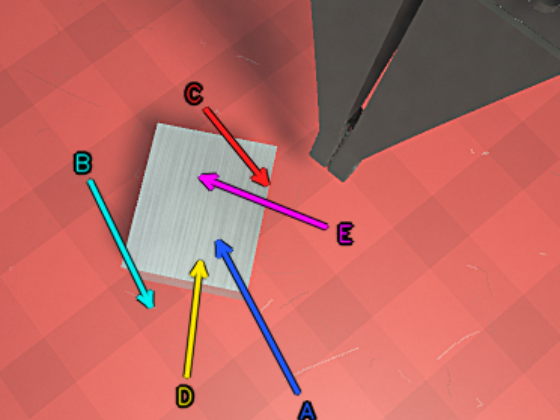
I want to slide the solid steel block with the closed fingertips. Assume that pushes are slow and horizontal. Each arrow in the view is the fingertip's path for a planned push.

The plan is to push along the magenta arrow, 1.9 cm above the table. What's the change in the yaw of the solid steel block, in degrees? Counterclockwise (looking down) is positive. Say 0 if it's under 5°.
43

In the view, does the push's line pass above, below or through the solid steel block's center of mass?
Above it

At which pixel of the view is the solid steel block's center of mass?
(203, 216)

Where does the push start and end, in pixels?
From (325, 226) to (202, 177)
